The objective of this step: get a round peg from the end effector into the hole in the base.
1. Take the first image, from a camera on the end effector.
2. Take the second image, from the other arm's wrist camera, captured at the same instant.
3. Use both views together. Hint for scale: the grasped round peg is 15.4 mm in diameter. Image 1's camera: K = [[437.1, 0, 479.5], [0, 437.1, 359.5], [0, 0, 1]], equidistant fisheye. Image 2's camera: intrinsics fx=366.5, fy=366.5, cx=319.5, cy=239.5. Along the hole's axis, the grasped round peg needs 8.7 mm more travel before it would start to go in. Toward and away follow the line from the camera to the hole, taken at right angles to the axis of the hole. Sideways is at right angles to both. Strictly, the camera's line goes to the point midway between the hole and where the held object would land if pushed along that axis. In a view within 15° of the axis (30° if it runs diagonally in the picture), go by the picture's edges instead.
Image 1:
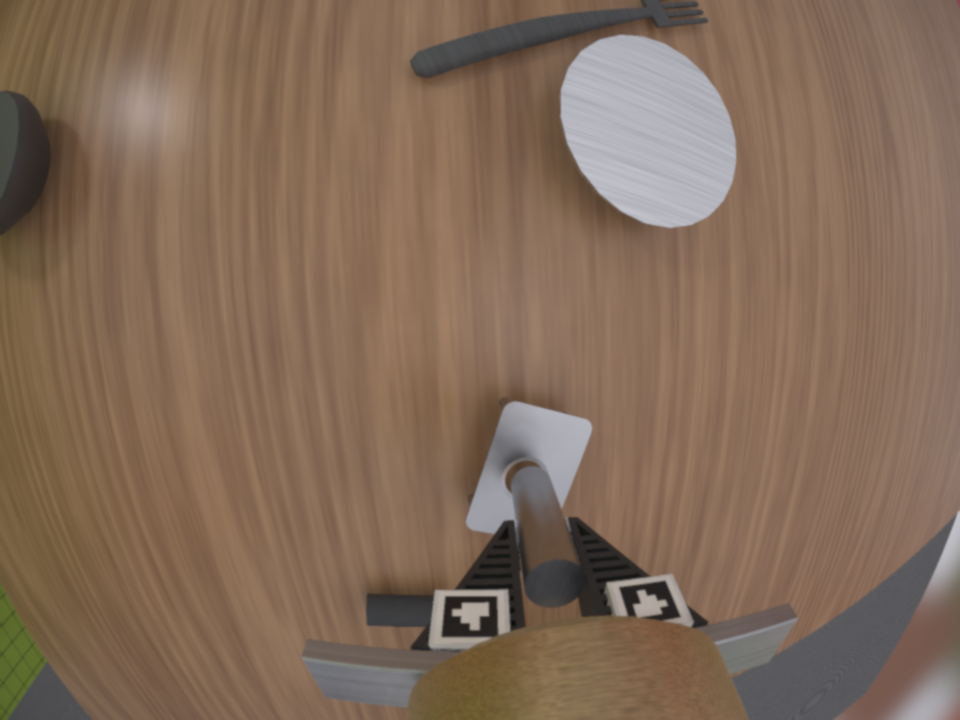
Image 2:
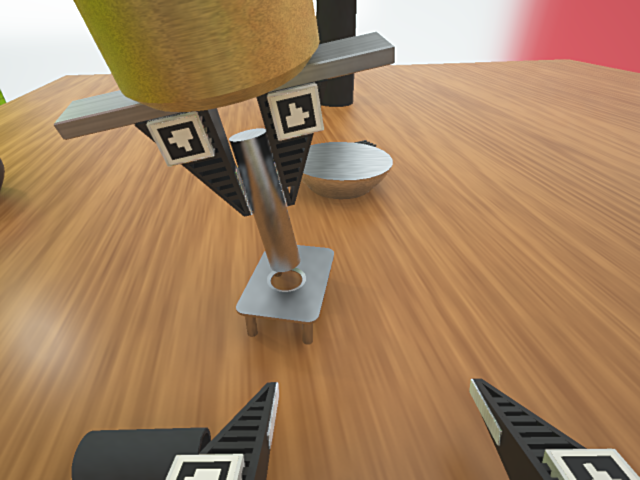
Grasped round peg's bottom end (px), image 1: x=531, y=485
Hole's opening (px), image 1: x=525, y=479
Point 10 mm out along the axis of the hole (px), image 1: x=531, y=491
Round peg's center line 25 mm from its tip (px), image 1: x=538, y=514
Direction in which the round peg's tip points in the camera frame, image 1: [0.02, -0.12, 0.99]
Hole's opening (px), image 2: x=286, y=278
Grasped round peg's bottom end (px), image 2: x=285, y=262
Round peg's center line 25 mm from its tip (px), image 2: x=272, y=218
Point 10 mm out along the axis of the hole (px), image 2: x=285, y=262
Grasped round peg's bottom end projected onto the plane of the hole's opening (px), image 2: x=286, y=276
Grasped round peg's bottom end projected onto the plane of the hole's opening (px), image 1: x=525, y=475
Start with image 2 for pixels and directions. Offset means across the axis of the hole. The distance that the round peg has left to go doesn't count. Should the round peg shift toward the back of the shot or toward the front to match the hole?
Toward the front
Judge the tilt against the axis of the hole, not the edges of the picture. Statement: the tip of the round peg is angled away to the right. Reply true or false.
true
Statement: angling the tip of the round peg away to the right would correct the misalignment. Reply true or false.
false
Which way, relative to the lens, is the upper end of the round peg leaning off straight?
Away from the lens
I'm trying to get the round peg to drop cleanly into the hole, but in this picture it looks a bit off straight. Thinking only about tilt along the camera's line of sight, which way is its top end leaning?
Away from the camera
